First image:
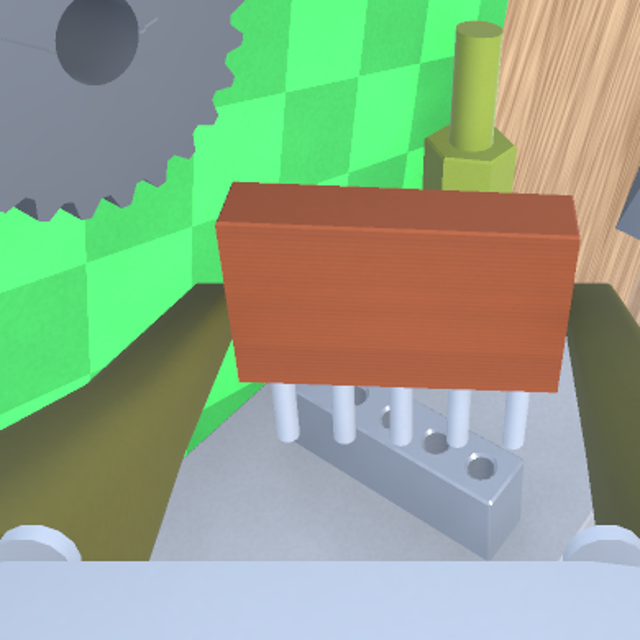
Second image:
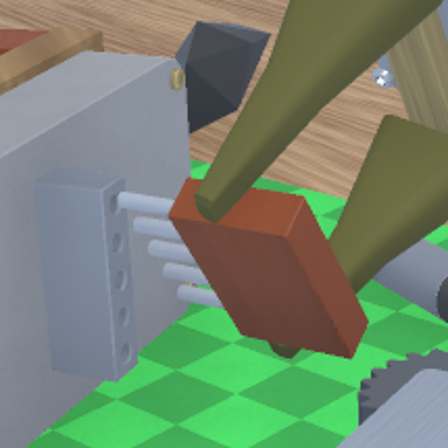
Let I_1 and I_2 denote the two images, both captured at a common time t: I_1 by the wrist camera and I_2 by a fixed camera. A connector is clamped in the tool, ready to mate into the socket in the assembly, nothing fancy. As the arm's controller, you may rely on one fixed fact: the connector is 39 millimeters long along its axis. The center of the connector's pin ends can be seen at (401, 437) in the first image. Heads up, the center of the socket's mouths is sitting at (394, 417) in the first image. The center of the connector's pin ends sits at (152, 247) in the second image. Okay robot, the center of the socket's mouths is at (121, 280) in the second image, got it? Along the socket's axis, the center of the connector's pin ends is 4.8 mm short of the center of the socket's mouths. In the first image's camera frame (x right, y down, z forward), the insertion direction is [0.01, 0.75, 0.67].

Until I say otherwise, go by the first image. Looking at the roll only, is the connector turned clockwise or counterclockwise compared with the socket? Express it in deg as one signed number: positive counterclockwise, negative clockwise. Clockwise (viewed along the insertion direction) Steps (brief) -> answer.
Across its leading end, its midline runs from (278, 433) to (523, 441)
Matched to the socket, that would run from (309, 384) to (504, 496)
So it's rolled about 34° counterclockwise
Answer: 34
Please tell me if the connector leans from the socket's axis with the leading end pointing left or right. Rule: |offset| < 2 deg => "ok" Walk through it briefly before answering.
Leading end at (401, 437)
30 mm back along its center line: (401, 271)
If it were straight, that would be at (386, 284)
The difference has a component of 16.3 px right
At about 8.27 px/mm, that's 16.3 / 8.27 = 2.0 mm
Its back end leans asin(2.0 / 30) = 4° that way, so its leading end points left
Answer: left
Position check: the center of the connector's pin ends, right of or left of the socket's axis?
right
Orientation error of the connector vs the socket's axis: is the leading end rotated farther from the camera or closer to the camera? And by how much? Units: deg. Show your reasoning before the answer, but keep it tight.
If it were straight, the connector would be seen about 37° from end-on
It's seen about 42° from end-on
Its back end leans 42 - 37 = 5° farther from the camera, so its leading end points closer to the camera
Answer: 5 deg closer
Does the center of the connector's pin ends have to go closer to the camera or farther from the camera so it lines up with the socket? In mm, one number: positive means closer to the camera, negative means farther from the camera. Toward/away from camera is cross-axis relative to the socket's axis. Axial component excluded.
-7.6
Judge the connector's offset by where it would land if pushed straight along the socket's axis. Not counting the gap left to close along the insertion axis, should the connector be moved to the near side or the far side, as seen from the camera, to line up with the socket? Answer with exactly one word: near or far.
far
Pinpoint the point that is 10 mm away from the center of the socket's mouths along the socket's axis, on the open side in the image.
(389, 373)
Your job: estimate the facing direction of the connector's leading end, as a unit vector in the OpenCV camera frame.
[-0.05, 0.80, 0.60]
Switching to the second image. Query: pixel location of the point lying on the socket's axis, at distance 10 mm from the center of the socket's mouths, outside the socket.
(165, 287)
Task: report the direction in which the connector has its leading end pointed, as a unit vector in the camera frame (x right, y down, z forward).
[-0.79, -0.15, 0.59]
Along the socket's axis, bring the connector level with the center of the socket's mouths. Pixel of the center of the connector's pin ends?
(131, 244)
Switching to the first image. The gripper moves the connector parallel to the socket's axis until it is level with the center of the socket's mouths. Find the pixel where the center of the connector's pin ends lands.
(403, 457)
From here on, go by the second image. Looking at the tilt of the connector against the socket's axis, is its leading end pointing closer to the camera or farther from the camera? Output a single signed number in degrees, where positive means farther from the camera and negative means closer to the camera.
5
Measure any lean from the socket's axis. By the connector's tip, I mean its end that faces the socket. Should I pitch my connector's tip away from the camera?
No.
